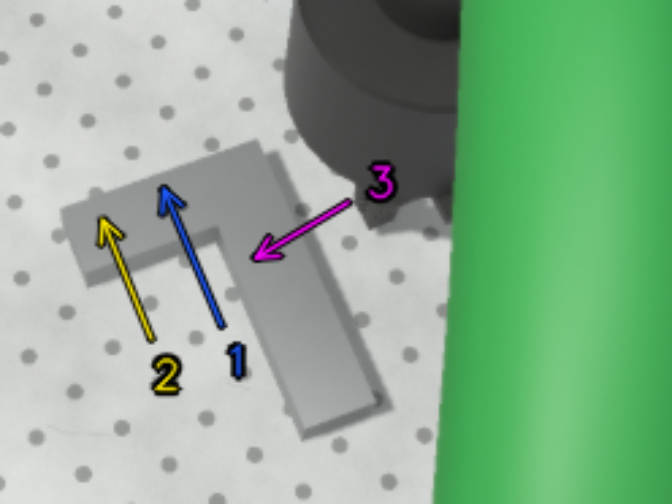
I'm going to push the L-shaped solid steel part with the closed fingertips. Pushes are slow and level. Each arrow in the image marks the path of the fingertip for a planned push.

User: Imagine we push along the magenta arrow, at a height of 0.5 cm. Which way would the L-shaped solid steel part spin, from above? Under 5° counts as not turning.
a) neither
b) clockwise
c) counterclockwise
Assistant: a
